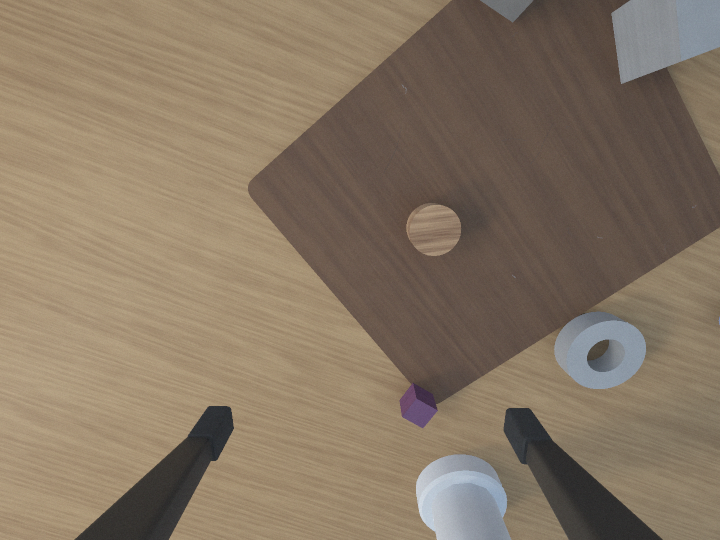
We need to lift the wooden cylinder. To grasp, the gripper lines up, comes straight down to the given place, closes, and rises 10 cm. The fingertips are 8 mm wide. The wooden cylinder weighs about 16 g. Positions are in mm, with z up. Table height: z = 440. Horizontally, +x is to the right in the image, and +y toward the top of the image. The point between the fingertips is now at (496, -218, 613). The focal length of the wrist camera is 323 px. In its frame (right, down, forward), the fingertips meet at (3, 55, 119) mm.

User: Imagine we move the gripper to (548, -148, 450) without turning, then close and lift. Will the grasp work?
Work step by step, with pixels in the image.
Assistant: Open fingertips: (369, 200) and (496, 199)
Their height above the table: 10 mm
Way in: clear.
The fingers overlap it by 12 mm from their tips.
They meet a corner or a slope.
That's too steep for friction to hold.
Answer: No.

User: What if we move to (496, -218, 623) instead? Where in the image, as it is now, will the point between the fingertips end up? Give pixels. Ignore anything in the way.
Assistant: (367, 440)

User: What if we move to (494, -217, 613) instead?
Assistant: (362, 415)
